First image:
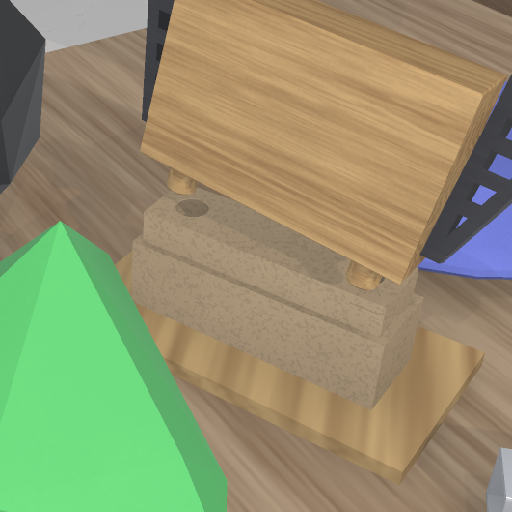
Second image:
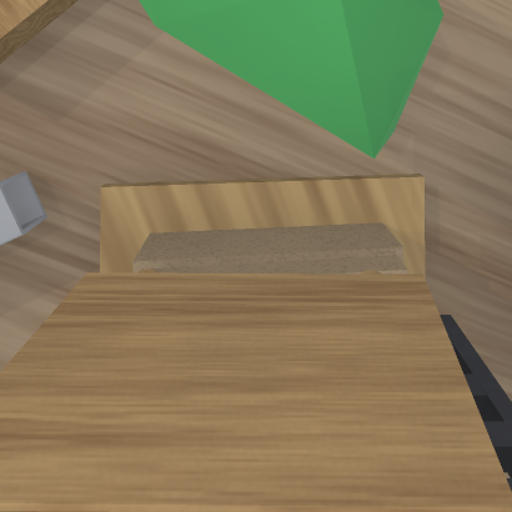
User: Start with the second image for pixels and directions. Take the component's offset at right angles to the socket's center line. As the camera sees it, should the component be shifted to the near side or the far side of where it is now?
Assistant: the far side

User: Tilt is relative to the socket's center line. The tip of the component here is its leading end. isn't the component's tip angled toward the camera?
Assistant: yes

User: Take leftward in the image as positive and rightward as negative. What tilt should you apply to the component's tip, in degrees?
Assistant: 8.6°

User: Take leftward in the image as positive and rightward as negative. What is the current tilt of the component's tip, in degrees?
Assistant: -8.6°

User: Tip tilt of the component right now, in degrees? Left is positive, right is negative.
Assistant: -8.6°

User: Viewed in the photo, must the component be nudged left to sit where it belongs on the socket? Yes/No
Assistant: No

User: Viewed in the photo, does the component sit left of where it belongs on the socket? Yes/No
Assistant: Yes
